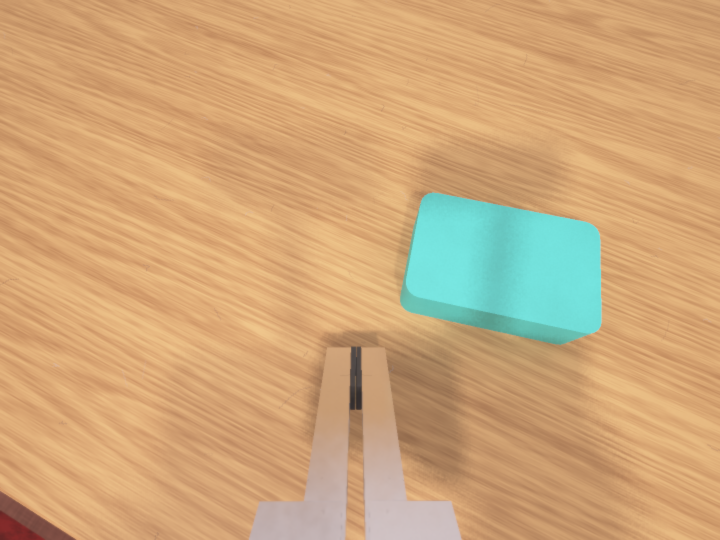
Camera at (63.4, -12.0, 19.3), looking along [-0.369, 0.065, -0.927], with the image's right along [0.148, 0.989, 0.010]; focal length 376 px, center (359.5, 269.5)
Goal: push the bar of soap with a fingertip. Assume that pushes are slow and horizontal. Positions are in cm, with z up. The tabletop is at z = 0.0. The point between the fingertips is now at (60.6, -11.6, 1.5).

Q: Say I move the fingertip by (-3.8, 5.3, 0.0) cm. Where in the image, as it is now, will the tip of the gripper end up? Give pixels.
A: (448, 266)

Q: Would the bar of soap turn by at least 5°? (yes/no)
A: yes

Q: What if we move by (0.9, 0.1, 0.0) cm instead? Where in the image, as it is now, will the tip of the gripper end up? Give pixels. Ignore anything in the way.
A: (360, 376)

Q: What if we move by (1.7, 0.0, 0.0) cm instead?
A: (361, 394)

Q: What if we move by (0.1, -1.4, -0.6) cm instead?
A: (327, 364)

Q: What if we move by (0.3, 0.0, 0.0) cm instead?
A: (357, 364)
